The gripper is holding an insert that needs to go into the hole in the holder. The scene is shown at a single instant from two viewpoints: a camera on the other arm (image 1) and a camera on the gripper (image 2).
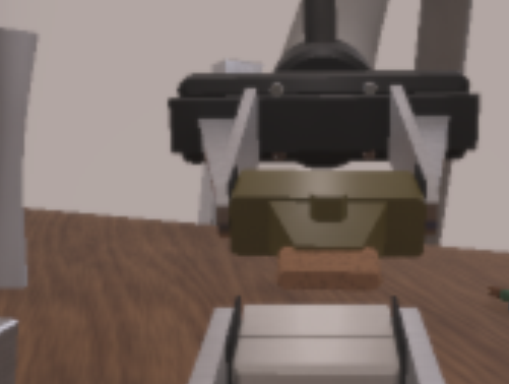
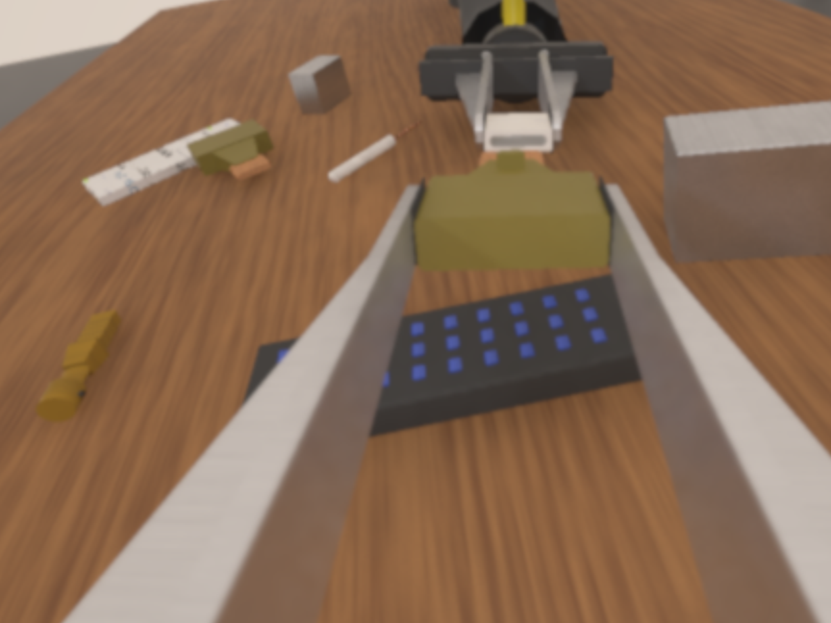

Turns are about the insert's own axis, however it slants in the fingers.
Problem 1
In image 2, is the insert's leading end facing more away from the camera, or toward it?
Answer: away

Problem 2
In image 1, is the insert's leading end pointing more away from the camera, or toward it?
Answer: toward

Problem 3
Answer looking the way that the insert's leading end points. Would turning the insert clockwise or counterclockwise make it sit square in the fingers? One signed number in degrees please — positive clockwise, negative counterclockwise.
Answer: 1
